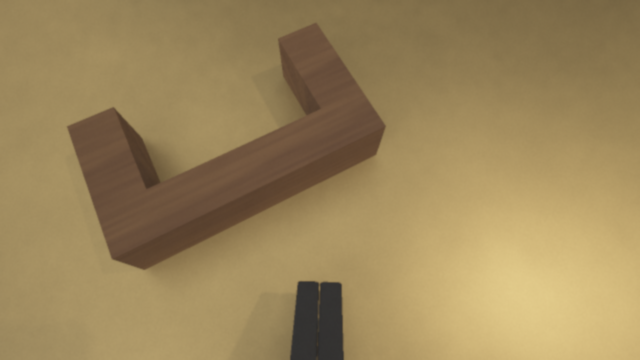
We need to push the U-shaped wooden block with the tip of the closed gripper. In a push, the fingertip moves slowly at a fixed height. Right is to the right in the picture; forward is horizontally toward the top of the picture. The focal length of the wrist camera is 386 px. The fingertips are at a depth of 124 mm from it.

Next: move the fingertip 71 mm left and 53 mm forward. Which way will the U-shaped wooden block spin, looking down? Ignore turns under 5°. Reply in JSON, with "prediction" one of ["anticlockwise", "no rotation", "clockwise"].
{"prediction": "clockwise"}

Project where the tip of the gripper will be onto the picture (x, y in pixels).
(125, 154)

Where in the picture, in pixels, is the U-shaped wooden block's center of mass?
(240, 156)

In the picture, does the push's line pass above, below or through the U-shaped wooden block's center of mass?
Below it

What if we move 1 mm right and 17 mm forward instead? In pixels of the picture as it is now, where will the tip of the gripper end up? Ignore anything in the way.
(321, 251)
